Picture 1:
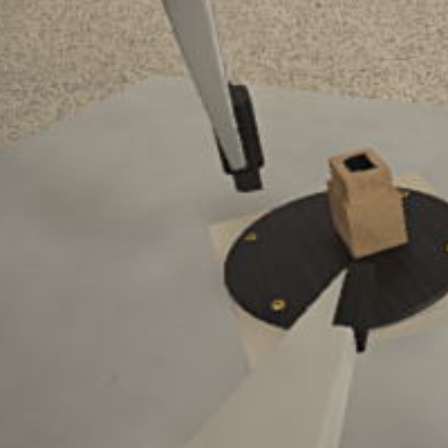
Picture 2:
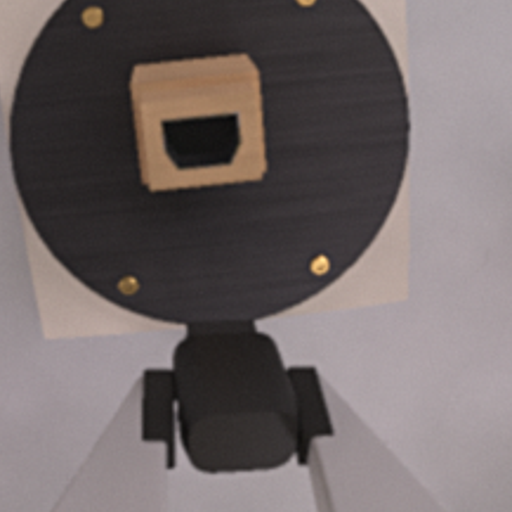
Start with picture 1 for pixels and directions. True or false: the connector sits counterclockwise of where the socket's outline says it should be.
False.

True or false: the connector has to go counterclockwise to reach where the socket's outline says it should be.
True.

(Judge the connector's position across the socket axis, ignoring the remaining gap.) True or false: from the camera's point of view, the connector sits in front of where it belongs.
True

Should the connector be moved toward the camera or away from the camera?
away from the camera

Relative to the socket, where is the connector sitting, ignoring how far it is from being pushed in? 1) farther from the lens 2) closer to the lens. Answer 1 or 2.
2

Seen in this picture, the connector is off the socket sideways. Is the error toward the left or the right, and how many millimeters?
Toward the left, 41.8 mm

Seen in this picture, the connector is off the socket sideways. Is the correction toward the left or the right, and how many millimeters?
Toward the right, 41.8 mm
